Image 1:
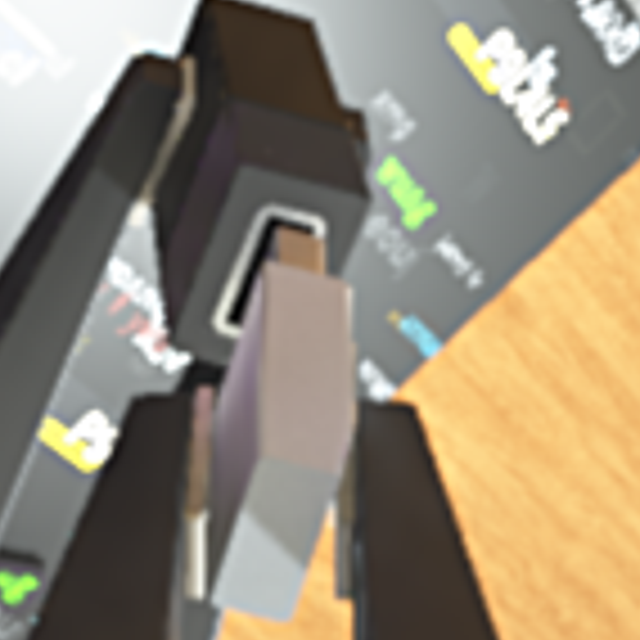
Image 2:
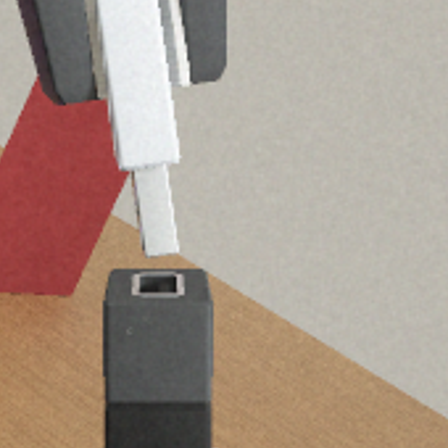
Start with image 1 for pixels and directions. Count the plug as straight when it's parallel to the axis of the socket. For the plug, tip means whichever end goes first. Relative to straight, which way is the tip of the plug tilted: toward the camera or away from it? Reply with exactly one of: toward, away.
away

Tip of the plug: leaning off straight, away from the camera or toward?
Away

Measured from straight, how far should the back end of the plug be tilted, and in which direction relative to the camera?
4°, away from the camera

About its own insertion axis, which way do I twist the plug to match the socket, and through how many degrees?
Clockwise, through 4 degrees.

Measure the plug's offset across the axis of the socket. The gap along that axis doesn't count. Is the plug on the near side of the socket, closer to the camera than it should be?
Yes

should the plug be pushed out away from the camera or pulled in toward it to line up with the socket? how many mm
pushed out away from the camera, 1.3 mm

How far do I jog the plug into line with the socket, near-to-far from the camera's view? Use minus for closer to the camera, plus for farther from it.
+1.3 mm

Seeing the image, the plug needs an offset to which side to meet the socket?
The left

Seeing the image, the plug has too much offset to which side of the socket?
The right

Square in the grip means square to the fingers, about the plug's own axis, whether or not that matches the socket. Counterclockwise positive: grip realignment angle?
+15°

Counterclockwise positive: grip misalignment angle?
-15°

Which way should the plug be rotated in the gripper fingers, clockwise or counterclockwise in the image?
Counterclockwise

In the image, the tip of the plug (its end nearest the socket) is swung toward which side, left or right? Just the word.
right
